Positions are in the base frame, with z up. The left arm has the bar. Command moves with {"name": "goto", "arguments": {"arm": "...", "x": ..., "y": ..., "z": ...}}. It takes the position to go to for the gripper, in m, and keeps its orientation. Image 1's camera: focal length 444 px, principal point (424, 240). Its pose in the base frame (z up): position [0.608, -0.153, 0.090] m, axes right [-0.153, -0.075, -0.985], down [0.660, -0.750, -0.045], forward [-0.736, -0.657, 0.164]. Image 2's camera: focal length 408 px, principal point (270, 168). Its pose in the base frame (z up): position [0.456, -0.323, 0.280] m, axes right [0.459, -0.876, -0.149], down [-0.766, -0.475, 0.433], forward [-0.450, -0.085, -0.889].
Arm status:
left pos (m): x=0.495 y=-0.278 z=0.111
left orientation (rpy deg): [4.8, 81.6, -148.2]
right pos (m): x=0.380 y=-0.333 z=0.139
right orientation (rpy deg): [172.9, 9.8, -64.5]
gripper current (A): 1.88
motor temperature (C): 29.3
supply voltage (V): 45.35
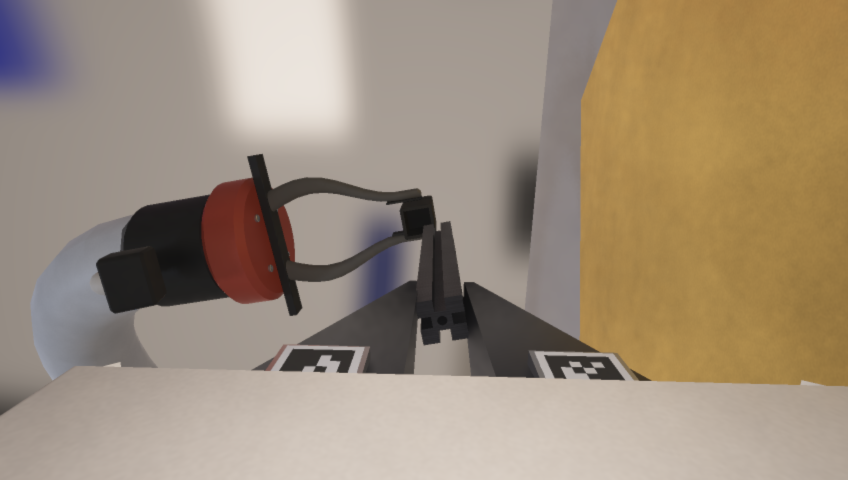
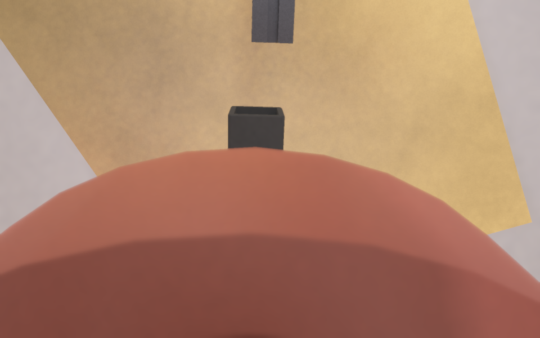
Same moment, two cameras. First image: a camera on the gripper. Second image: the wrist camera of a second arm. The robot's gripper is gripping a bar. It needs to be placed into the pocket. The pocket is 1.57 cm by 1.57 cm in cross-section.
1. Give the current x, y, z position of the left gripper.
x=0.495 y=-0.278 z=0.111
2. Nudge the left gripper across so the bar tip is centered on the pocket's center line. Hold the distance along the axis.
{"name": "goto", "arguments": {"arm": "left", "x": 0.495, "y": -0.275, "z": 0.124}}
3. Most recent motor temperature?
29.3 C
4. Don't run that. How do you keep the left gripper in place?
{"name": "goto", "arguments": {"arm": "left", "x": 0.495, "y": -0.278, "z": 0.111}}
